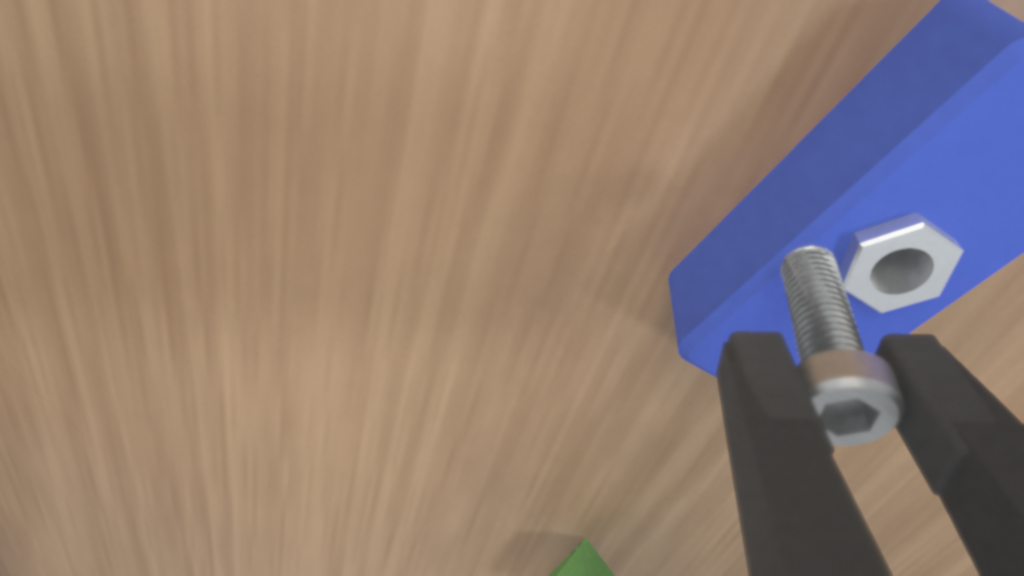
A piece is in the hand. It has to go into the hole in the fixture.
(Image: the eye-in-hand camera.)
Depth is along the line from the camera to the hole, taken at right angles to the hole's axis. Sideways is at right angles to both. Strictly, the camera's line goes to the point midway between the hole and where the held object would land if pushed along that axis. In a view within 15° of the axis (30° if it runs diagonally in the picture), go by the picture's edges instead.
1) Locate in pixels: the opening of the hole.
[901, 272]
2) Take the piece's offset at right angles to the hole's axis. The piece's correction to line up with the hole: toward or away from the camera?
Away
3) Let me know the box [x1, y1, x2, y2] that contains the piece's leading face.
[781, 244, 835, 284]
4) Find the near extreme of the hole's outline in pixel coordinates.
[892, 251]
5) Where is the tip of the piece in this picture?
[807, 265]
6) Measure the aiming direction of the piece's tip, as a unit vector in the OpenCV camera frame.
[0.17, -0.64, 0.75]
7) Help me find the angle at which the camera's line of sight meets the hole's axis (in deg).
42°
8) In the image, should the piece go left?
No
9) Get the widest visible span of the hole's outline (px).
66 px
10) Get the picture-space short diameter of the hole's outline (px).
43 px
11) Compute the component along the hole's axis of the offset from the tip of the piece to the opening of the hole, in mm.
1.8 mm
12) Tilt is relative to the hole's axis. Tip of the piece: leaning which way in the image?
Right
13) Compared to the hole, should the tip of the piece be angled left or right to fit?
Left.
